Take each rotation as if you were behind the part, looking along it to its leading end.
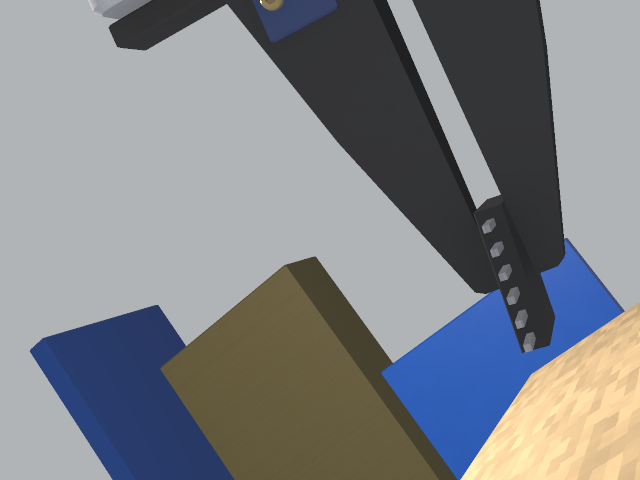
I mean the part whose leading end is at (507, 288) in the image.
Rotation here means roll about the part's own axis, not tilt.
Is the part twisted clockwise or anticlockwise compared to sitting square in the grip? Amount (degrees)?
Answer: Anticlockwise, 5 deg

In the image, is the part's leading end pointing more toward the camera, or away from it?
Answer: Toward
